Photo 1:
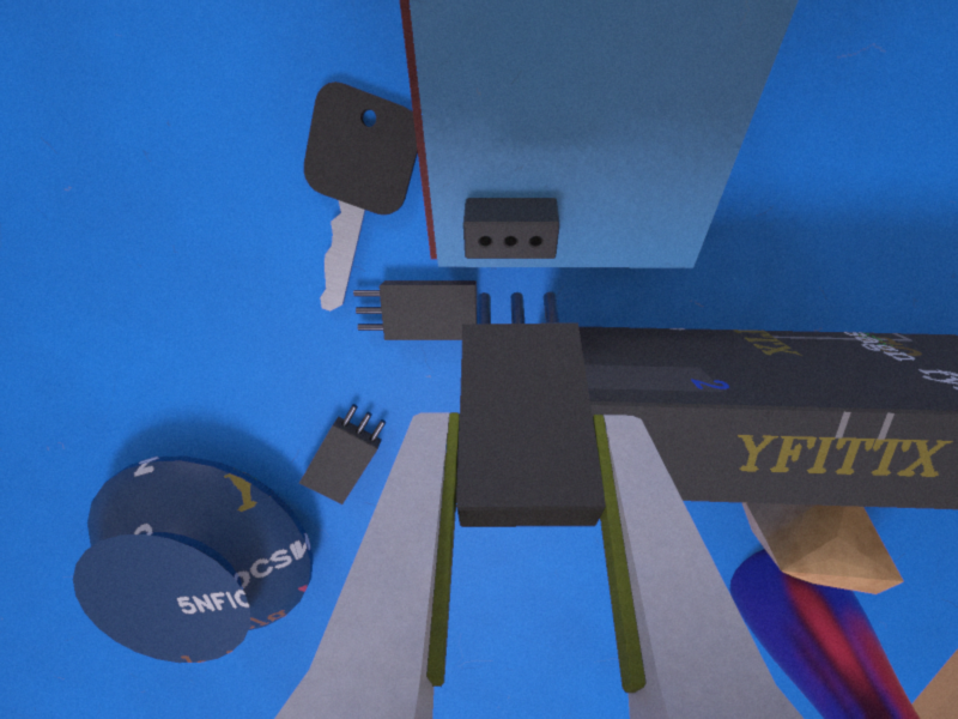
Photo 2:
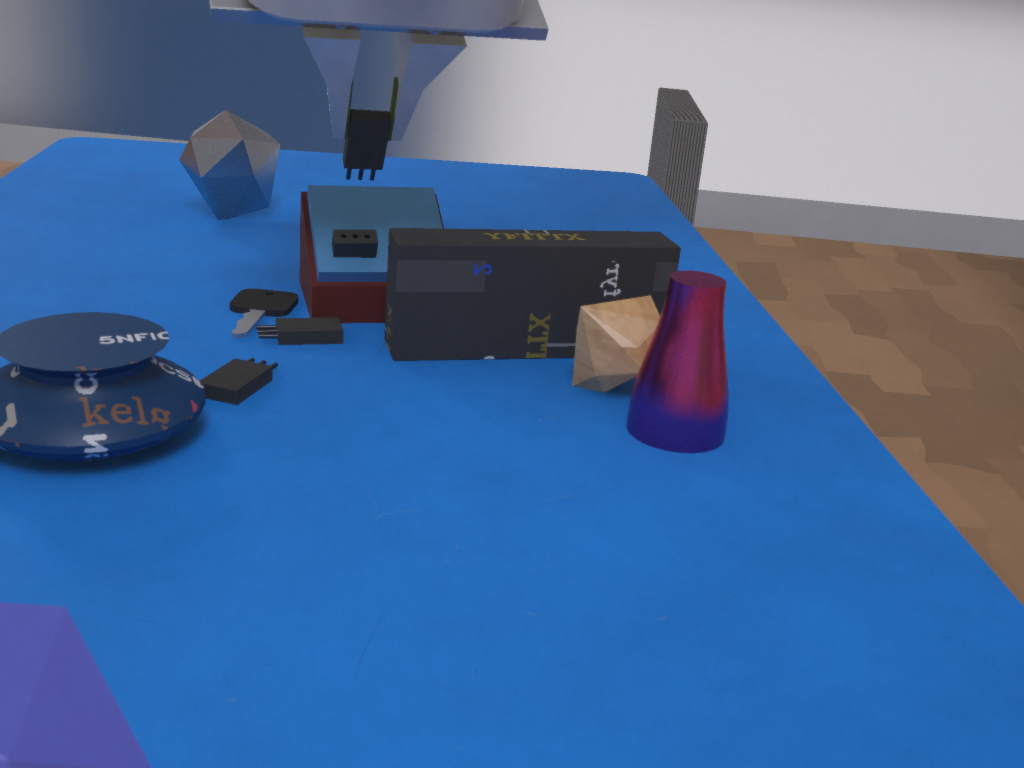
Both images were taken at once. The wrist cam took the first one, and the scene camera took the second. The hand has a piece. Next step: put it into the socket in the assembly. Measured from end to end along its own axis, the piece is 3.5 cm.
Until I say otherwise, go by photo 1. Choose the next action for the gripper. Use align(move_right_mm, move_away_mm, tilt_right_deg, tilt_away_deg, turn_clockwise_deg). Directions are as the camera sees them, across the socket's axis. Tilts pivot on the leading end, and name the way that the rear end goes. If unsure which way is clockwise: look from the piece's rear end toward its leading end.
align(-0.9, 8.1, -1, -4, 0)
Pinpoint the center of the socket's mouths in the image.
(510, 242)
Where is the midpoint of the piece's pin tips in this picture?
(516, 296)
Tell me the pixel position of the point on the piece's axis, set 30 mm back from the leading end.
(527, 477)
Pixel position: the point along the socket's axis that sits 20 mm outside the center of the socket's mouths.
(511, 310)
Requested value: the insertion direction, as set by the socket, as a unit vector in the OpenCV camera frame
[0.03, -0.77, 0.64]
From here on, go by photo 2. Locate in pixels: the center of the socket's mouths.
(355, 235)
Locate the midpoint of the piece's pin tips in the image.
(360, 178)
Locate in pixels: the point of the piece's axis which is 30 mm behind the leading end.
(369, 124)
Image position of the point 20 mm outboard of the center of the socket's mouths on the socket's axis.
(359, 201)
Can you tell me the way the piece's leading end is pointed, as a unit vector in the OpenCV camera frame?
[-0.23, 0.59, 0.77]
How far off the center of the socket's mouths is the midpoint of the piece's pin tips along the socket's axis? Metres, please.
0.0254 m
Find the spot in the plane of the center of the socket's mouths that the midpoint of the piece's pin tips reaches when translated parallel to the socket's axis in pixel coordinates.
(354, 223)
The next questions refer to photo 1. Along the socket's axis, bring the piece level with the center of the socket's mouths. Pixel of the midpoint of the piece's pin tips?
(514, 206)
